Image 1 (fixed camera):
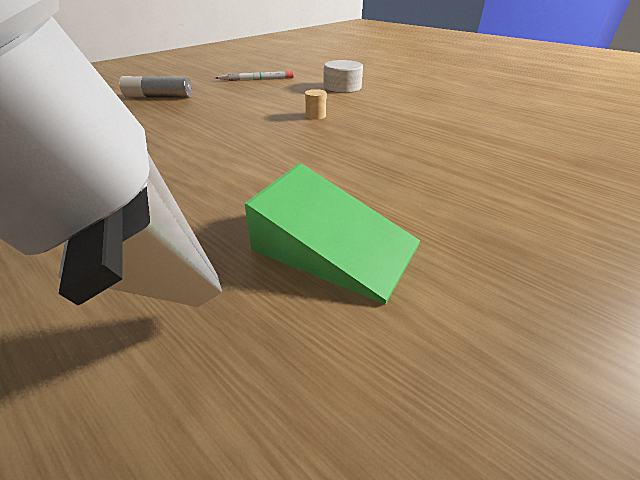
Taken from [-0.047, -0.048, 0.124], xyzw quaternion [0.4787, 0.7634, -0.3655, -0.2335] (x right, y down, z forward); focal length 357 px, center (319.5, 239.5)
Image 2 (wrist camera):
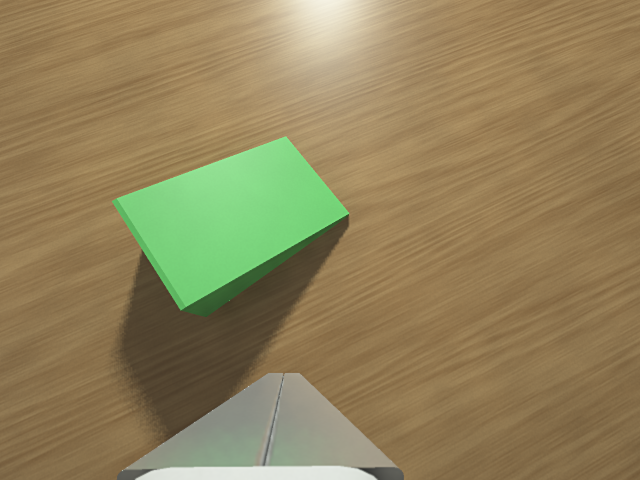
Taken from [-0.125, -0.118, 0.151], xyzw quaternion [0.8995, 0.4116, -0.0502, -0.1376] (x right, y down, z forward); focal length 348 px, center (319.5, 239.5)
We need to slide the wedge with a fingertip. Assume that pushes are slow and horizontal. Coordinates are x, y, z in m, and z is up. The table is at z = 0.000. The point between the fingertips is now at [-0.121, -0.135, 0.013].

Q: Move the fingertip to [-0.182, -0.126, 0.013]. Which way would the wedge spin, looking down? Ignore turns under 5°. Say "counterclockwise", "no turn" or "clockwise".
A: clockwise

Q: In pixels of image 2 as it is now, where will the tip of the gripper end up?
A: [207, 249]

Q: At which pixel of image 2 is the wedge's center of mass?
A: [224, 227]
